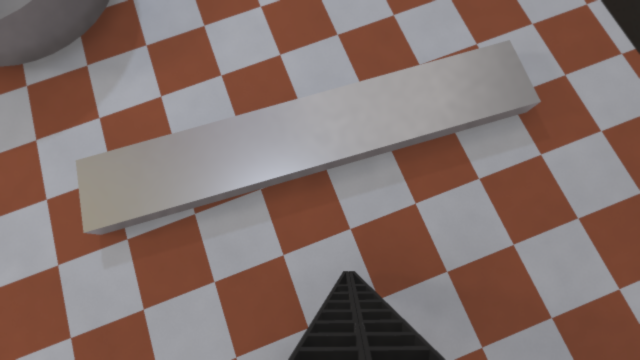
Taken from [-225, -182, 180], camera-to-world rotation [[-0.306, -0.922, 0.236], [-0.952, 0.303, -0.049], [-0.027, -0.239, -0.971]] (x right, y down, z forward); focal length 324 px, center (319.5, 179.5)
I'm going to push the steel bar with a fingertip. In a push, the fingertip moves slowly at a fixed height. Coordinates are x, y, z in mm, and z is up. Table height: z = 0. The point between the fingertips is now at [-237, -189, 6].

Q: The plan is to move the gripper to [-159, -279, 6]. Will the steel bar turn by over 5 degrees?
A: Yes
